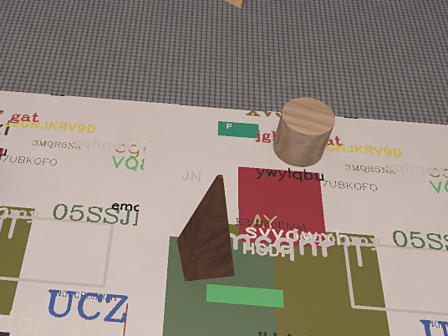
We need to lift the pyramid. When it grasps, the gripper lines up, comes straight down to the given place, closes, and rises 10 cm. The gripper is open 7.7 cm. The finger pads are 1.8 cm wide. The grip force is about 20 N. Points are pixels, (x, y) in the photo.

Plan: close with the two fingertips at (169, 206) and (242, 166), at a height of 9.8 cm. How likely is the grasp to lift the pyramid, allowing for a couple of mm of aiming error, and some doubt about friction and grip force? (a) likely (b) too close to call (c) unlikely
b
